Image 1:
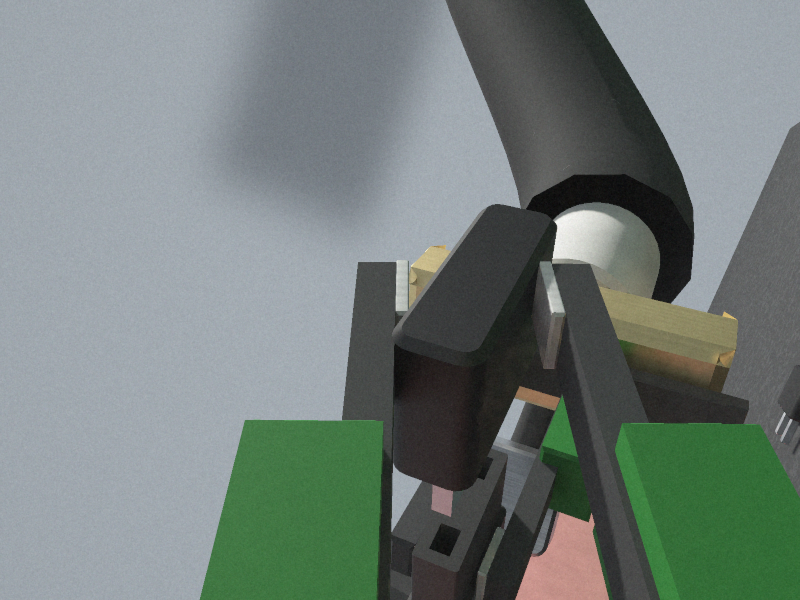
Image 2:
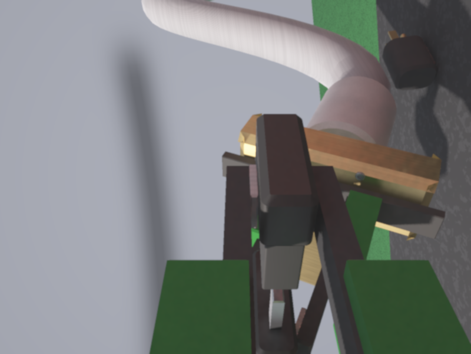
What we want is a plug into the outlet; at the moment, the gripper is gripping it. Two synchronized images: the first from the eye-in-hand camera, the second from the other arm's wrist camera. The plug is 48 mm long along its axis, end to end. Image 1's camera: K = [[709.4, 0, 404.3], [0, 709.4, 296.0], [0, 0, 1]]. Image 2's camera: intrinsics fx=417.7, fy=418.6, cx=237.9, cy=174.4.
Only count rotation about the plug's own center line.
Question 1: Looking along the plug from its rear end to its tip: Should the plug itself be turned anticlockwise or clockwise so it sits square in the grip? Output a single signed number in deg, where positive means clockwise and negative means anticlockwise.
-24
